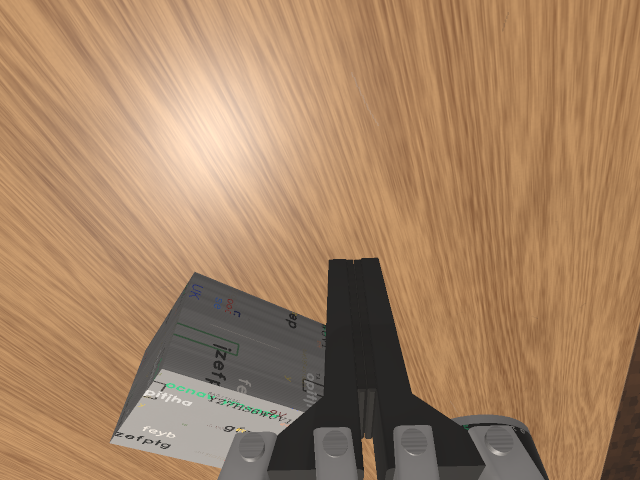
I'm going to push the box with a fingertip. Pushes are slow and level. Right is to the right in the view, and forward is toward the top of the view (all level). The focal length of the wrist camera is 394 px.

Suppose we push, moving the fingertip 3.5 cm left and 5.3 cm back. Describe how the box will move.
It slides along with almost no turn.

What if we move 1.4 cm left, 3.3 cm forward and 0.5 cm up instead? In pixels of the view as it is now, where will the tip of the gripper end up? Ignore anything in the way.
(301, 207)

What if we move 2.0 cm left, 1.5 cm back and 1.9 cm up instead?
(286, 369)
